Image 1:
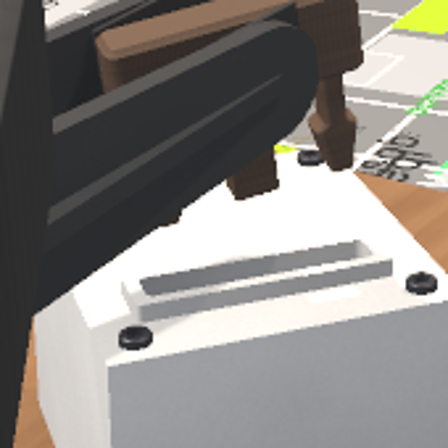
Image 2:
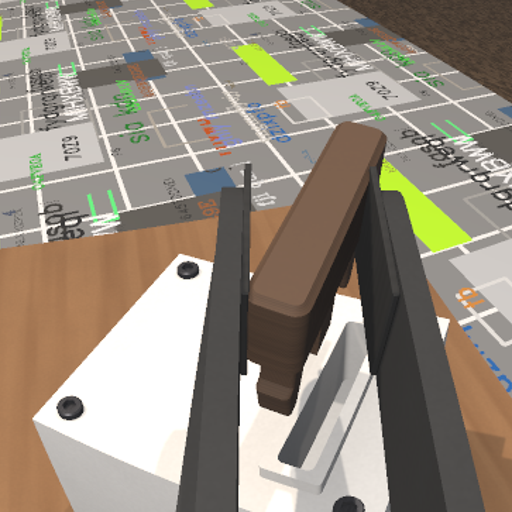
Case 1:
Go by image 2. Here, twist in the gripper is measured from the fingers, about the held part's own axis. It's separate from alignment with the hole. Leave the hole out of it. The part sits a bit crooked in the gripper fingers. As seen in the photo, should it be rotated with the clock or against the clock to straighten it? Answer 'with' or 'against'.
against

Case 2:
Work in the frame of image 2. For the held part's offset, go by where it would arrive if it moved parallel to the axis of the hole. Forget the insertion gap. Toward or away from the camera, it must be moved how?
Toward the camera

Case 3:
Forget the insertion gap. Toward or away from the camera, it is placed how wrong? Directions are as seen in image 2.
Too far away from the camera

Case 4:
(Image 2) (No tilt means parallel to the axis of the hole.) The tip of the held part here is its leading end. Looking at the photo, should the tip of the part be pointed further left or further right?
It should be pointed further right.

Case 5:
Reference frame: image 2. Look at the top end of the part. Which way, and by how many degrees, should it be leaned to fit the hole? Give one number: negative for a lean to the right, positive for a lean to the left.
+5°

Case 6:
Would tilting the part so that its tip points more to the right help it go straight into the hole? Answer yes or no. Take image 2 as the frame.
yes

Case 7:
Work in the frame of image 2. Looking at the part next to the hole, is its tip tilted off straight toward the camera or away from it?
Its tip is tilted off away from the camera.

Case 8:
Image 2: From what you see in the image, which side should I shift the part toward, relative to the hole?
The right

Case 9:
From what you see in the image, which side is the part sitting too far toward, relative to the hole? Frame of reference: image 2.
The left

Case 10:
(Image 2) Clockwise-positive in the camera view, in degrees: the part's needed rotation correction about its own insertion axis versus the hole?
2°

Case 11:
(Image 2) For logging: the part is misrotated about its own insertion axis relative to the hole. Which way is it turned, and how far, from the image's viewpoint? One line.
counterclockwise 2 degrees
